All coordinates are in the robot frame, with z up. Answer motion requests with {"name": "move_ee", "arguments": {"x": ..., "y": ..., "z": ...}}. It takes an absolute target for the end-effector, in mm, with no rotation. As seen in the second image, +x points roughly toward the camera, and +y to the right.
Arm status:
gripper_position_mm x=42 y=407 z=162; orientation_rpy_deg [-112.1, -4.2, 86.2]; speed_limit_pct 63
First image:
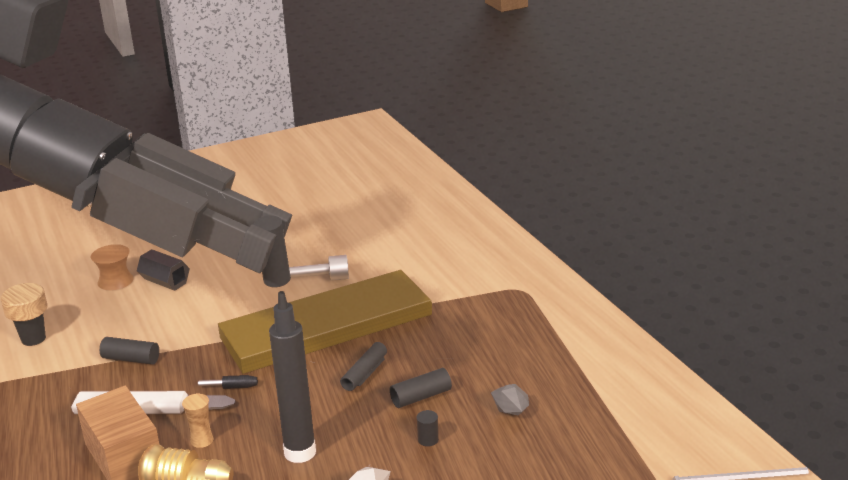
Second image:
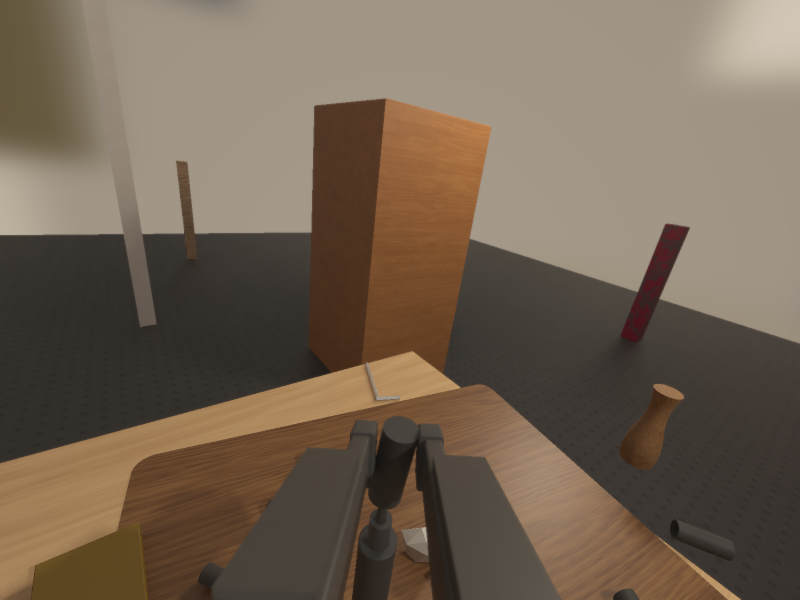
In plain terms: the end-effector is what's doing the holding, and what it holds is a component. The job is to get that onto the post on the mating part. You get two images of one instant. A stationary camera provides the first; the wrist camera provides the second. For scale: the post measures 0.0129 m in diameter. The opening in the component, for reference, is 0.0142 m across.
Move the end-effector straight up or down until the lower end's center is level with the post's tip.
{"name": "move_ee", "arguments": {"x": 42, "y": 407, "z": 153}}
